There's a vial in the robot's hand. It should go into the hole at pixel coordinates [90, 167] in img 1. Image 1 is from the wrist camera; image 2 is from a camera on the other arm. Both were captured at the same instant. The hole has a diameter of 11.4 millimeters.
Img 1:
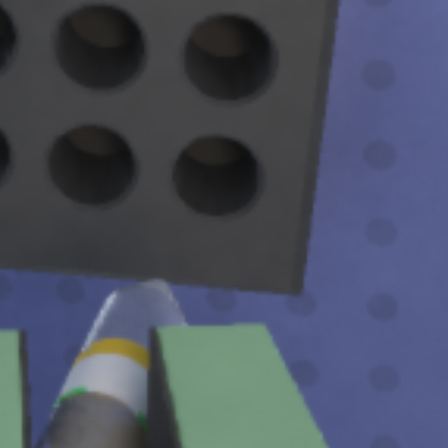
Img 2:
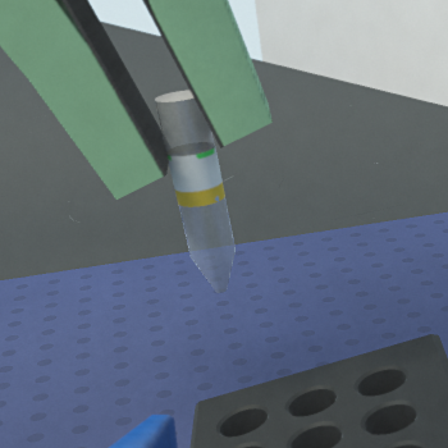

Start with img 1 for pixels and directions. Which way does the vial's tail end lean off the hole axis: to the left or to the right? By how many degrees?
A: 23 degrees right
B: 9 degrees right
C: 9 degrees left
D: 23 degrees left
C
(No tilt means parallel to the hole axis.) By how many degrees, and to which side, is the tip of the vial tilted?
9° to the right
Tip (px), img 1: (158, 288)
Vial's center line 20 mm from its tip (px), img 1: (118, 384)
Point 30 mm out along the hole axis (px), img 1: (68, 277)
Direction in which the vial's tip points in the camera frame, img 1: [0.22, -0.33, 0.92]
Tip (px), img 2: (221, 290)
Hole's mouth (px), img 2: (311, 400)
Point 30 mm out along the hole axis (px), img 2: (268, 280)
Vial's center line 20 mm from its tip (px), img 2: (200, 195)
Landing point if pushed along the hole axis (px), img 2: (269, 413)
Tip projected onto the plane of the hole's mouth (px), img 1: (167, 173)
